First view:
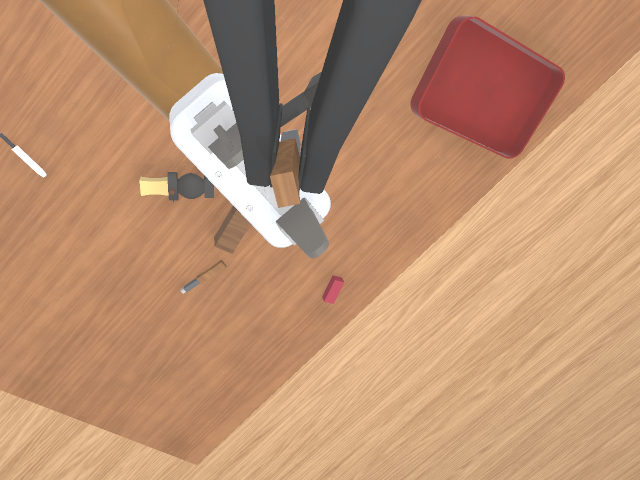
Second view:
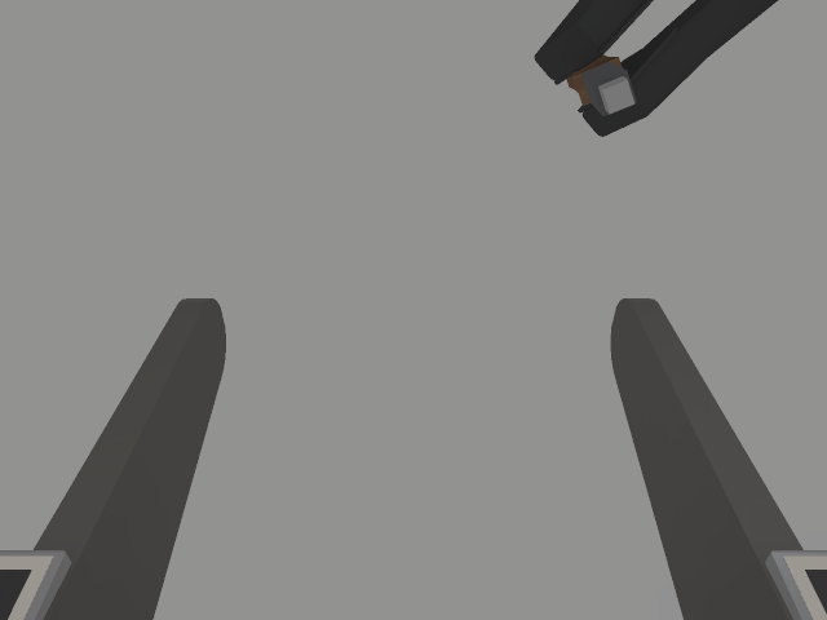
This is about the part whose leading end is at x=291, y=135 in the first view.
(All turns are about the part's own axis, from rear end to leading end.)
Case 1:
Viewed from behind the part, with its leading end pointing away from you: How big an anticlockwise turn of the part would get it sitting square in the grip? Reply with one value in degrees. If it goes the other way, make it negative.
-20
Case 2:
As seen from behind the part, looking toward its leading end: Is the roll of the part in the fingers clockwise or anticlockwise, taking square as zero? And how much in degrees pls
20° anticlockwise
